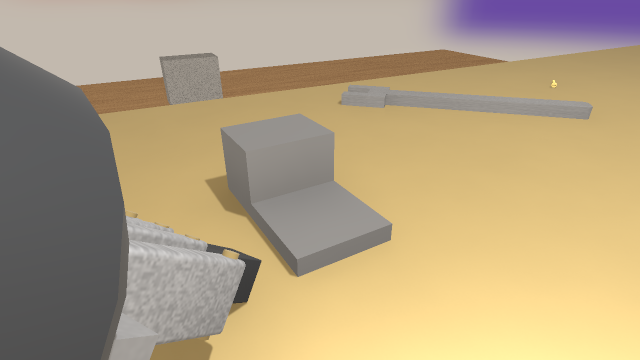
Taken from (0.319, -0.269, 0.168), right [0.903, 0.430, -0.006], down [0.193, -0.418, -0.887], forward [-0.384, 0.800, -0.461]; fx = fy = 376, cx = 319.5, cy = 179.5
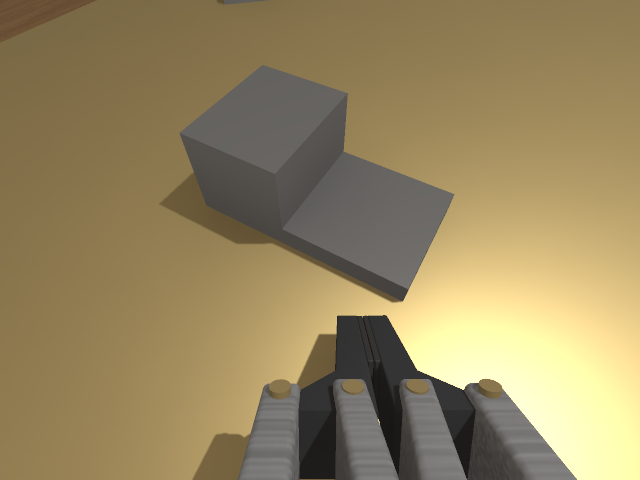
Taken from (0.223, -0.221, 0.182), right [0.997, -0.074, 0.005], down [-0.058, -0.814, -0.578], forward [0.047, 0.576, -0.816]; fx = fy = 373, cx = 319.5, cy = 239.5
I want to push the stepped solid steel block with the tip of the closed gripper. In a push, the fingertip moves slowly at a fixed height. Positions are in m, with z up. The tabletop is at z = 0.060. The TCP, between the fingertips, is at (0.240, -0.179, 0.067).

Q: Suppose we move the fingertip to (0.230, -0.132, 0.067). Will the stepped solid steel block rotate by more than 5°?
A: Yes

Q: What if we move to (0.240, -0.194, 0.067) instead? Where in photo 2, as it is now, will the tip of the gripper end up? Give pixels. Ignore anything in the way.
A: (368, 386)

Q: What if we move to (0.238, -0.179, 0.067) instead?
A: (354, 338)
